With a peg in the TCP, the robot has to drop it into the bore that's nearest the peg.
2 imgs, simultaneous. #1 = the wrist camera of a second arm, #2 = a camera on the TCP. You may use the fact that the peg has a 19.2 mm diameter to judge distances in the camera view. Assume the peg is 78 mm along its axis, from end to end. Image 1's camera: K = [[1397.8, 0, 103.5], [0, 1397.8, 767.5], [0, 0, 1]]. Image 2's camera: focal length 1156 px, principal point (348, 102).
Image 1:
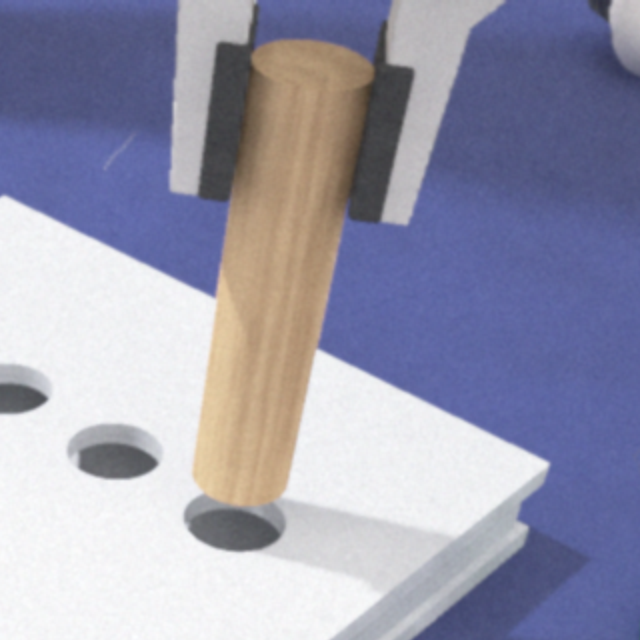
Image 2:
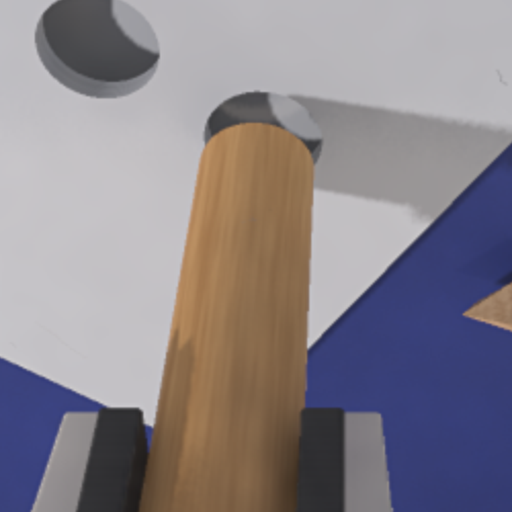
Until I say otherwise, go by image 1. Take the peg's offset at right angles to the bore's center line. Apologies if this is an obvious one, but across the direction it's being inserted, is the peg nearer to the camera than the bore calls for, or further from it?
further
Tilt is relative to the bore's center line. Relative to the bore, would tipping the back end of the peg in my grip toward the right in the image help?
No
